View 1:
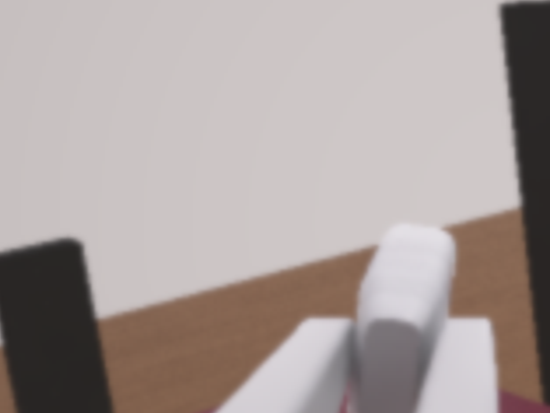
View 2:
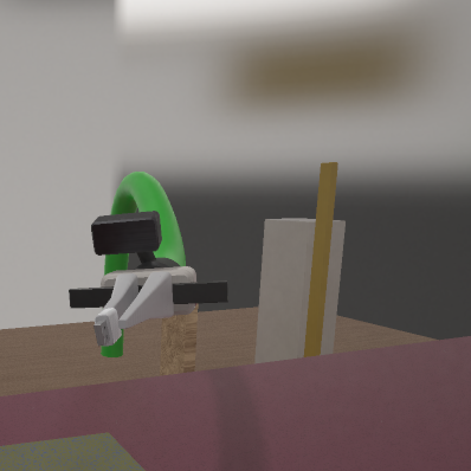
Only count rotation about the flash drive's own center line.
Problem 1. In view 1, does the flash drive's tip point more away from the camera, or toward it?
away
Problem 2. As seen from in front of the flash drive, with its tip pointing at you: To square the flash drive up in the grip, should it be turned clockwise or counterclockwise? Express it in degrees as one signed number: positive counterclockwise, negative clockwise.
-8
